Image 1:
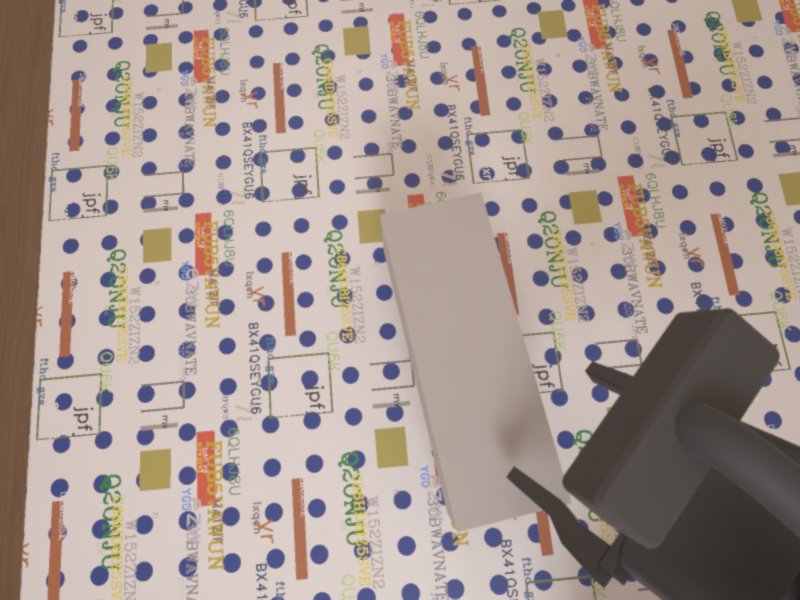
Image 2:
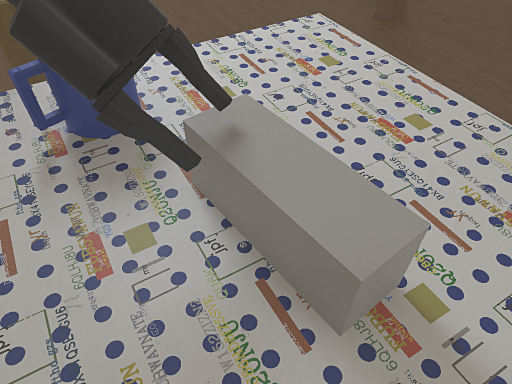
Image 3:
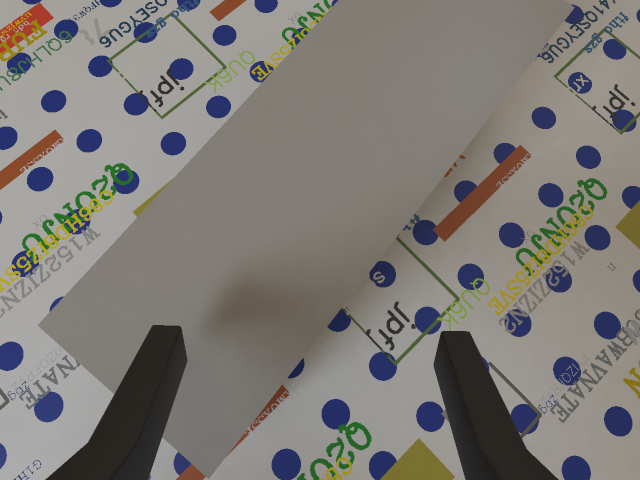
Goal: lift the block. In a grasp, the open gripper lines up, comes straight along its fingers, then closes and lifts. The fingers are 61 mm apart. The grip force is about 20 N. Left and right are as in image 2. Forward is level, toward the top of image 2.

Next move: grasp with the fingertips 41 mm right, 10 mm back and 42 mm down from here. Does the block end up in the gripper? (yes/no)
no
